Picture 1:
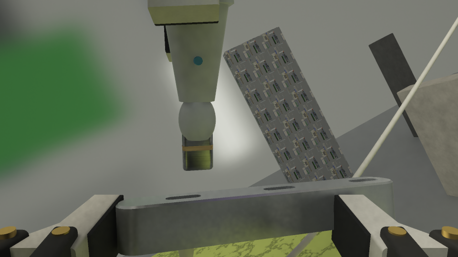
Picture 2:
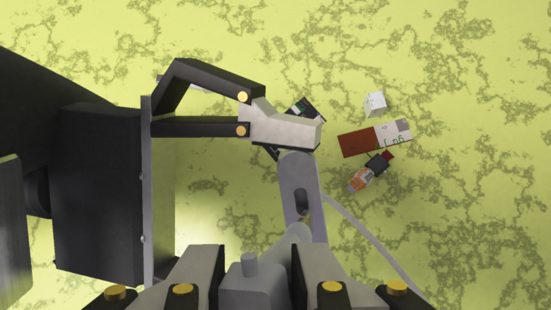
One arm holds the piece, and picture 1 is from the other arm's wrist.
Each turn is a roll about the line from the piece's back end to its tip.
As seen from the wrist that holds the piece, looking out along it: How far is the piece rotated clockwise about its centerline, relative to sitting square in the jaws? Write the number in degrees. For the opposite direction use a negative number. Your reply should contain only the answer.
-8

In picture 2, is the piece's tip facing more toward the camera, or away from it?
away

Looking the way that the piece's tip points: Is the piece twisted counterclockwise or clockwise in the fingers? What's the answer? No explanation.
counterclockwise

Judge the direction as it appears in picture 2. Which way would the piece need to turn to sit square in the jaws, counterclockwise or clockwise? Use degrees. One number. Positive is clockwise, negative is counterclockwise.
8
